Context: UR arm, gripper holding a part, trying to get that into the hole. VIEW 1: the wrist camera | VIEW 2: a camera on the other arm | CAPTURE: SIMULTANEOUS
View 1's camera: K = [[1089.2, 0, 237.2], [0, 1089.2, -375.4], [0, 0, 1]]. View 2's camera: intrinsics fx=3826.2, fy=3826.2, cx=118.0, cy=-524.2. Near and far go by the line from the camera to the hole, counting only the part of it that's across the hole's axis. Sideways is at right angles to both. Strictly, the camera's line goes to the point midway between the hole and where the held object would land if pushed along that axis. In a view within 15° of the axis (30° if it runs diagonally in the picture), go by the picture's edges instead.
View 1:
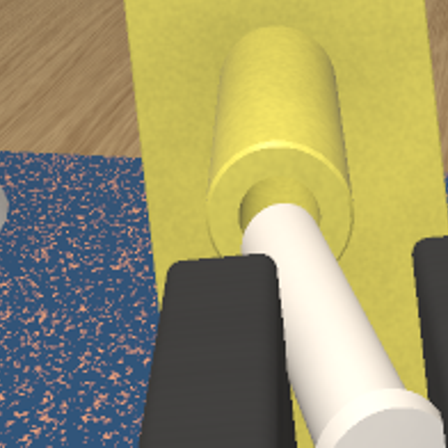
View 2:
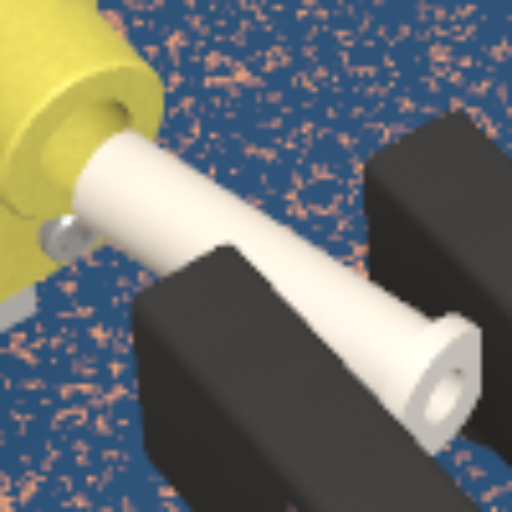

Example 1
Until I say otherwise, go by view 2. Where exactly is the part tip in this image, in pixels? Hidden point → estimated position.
[108, 177]

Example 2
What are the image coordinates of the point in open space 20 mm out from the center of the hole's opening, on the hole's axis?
[241, 317]

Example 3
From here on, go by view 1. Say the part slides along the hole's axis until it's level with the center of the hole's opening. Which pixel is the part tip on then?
[280, 227]

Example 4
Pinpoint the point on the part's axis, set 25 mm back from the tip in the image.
[361, 420]

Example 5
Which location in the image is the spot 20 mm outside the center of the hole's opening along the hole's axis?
[281, 354]

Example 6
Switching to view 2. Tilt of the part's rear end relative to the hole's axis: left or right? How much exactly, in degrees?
Right, 13°

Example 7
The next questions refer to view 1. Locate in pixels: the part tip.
[281, 244]

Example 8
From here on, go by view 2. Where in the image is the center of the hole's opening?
[85, 144]

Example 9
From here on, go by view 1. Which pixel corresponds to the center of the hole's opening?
[279, 217]

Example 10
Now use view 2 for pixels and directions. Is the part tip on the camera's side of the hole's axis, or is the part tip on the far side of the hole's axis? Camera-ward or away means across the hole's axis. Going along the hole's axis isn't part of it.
Far side

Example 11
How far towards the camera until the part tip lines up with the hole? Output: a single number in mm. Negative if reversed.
1.0

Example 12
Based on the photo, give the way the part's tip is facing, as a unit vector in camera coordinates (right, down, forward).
[-0.74, -0.38, 0.56]

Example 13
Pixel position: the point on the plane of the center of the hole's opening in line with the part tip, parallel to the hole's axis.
[86, 153]

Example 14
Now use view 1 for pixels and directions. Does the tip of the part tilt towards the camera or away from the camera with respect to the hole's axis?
Away

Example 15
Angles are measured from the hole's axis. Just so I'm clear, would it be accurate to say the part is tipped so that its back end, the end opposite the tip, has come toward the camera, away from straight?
Yes
